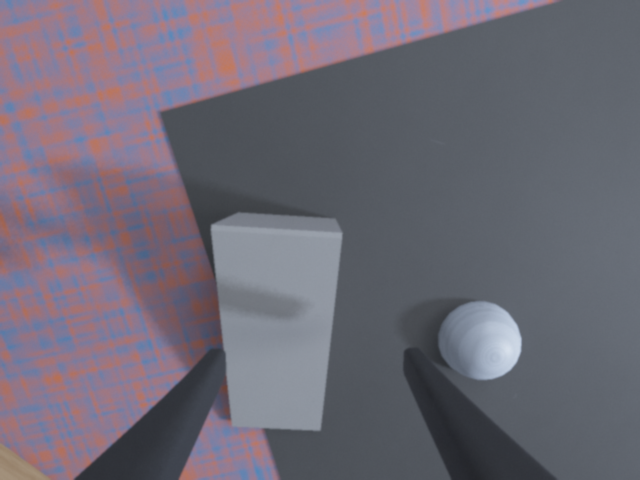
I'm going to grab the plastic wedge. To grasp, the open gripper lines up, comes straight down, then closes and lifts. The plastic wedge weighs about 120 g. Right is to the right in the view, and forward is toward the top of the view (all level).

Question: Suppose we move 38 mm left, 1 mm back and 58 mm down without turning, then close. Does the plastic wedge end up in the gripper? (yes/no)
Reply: no

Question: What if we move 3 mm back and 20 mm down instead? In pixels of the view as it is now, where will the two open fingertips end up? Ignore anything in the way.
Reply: (238, 343) and (391, 342)

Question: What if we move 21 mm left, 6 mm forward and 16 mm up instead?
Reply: (141, 372) and (347, 371)

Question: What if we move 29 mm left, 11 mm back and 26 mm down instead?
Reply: (176, 353) and (321, 353)

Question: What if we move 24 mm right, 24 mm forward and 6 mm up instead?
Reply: (291, 302) and (482, 301)

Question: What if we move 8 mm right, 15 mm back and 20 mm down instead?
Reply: (258, 369) and (408, 368)
